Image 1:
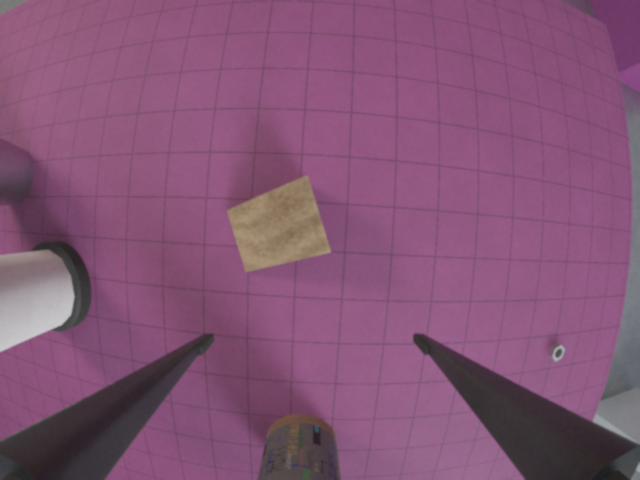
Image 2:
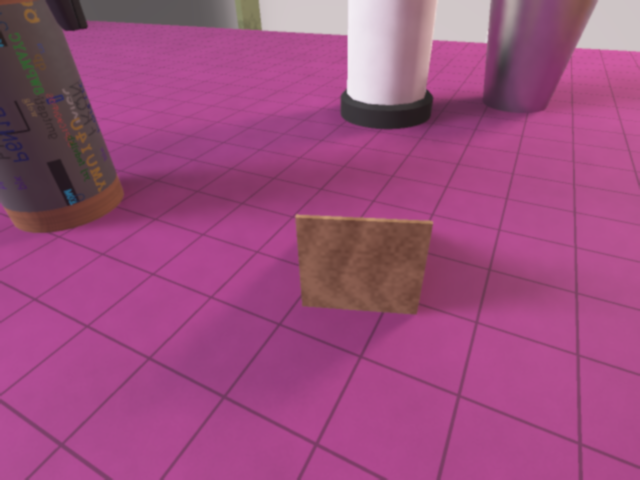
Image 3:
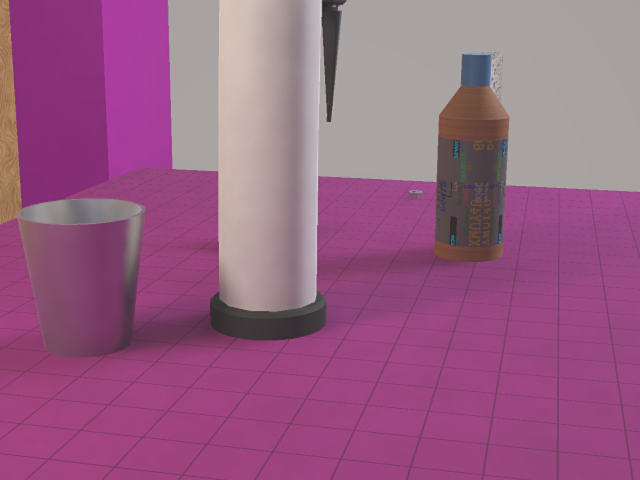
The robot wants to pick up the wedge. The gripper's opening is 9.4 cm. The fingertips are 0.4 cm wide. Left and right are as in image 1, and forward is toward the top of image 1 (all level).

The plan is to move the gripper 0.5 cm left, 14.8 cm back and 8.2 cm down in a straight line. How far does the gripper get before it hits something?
About 13.7 cm
